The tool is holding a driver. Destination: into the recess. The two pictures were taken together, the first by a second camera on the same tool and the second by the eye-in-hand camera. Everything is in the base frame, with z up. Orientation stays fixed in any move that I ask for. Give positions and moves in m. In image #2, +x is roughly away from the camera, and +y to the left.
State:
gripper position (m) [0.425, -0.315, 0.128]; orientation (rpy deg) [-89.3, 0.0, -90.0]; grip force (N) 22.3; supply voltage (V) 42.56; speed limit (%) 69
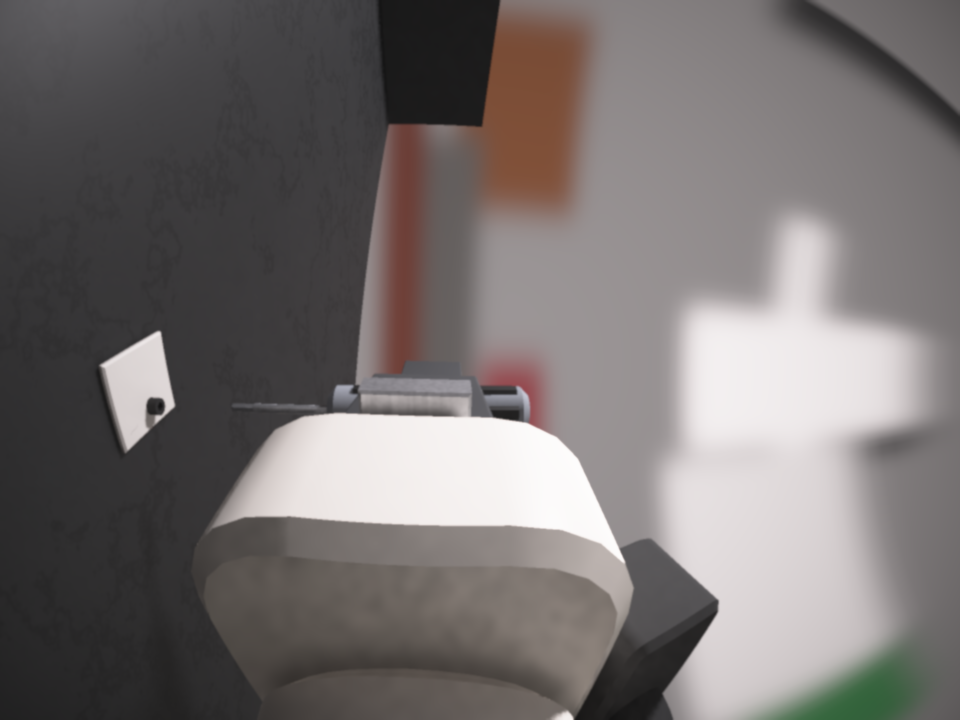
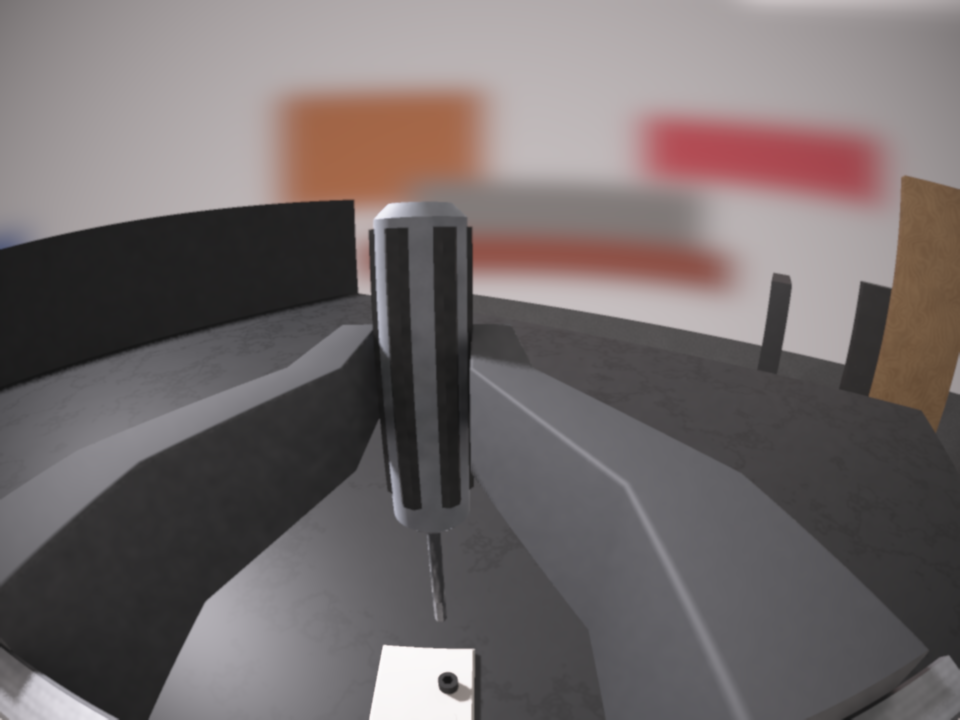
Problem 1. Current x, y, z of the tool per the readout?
[0.425, -0.315, 0.128]

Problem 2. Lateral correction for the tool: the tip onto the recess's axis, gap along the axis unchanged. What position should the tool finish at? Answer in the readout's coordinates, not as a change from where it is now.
[0.422, -0.316, 0.128]

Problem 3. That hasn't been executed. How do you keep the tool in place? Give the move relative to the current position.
[0.000, 0.000, 0.000]
